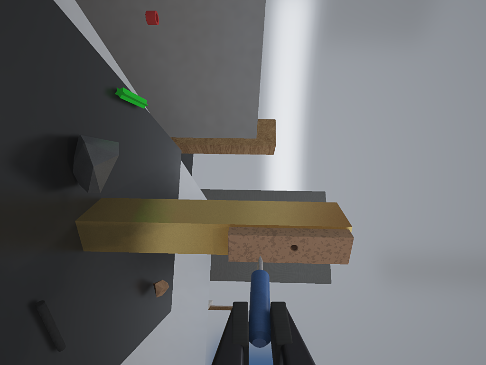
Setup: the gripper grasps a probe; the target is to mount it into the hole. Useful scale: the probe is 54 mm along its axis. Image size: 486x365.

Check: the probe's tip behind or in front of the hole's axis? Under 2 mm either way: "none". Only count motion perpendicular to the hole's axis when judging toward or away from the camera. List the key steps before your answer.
Tip at [260, 256], hole at [294, 248]
Gap along the axis ≈ 38.7 mm
Pushed straight in, it lands at [258, 222]
Its miss has a component of 30.4 px toward the viewer
Scale that way ≈ 1.11 px/mm
Offset = 30.4 / 1.11 = 27.4 mm
Answer: In front
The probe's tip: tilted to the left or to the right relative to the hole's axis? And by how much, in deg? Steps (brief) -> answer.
Tip at [260, 256]
50 mm back along its center line: [259, 333]
If it were straight, that would be at [263, 331]
The difference has a component of 4.8 px to the left
At about 2.28 px/mm, that's 4.8 / 2.28 = 2.1 mm
Its back end leans asin(2.1 / 50) = 2° that way, so its tip points to the right
Answer: Right, 2°
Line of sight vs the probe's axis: 41°
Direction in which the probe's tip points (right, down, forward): [0.07, -0.43, 0.90]
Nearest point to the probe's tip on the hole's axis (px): [302, 286]
